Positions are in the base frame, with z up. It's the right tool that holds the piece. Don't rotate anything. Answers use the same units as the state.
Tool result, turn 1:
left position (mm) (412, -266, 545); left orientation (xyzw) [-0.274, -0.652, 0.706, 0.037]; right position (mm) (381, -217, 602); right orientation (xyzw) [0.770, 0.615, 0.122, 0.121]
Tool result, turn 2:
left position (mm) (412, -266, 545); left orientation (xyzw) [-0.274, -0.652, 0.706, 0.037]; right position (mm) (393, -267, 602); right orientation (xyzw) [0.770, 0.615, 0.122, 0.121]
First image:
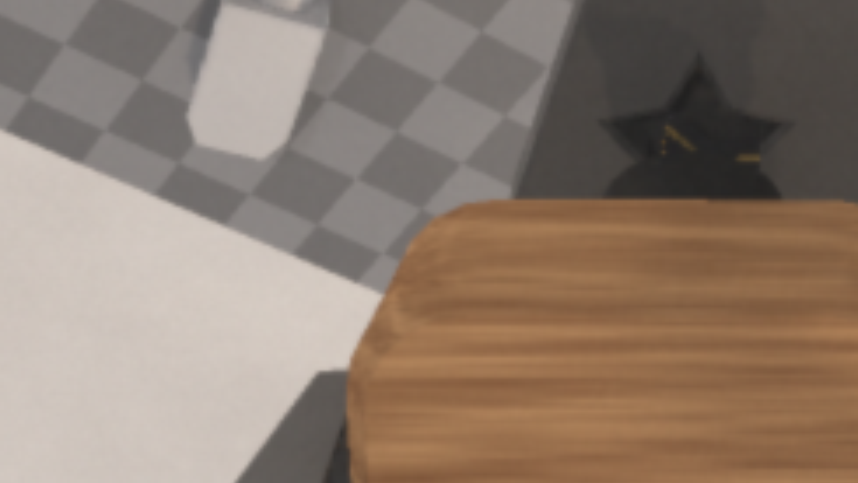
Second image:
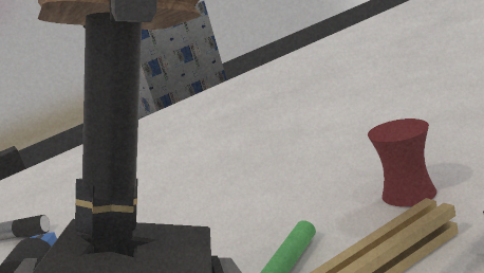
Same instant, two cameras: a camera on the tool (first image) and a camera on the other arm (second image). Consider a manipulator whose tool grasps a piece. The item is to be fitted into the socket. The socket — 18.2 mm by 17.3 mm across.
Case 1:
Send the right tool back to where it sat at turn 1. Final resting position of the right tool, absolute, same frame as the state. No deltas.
(381, -217, 602)
